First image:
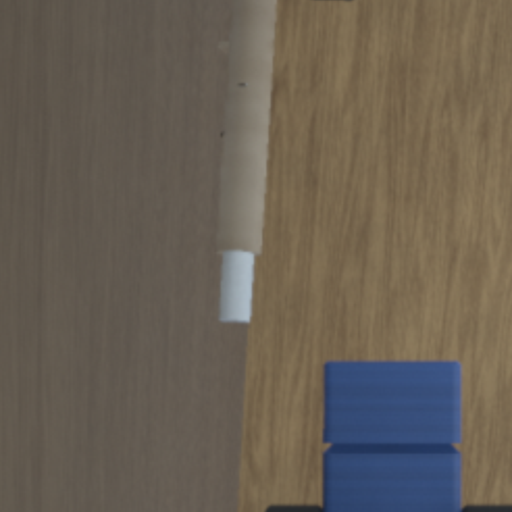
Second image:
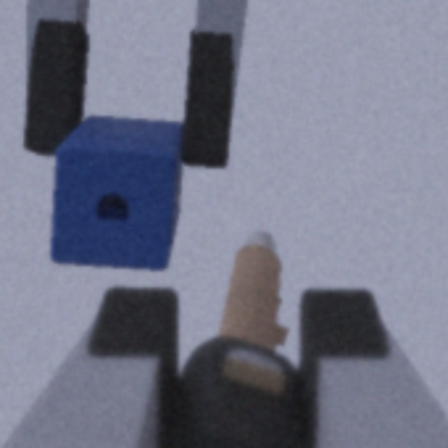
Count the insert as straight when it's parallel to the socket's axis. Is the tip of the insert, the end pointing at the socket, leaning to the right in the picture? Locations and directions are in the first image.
No
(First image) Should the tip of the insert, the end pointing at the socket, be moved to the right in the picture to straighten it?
Yes
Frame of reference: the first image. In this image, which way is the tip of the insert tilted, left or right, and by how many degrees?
Left, 3 degrees
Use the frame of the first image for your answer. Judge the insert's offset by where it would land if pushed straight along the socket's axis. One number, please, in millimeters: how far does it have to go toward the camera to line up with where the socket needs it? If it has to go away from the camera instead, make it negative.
+3.7 mm
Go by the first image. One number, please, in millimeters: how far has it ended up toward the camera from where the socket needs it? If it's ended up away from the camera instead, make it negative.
-3.7 mm
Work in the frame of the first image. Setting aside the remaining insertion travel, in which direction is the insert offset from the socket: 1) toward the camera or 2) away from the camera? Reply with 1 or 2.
2
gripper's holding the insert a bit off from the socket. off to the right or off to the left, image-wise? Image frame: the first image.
to the left
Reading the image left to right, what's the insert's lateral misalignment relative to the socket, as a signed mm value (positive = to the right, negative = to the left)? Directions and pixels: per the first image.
-19.6 mm
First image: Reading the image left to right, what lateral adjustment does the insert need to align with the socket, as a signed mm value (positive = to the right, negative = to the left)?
+19.6 mm
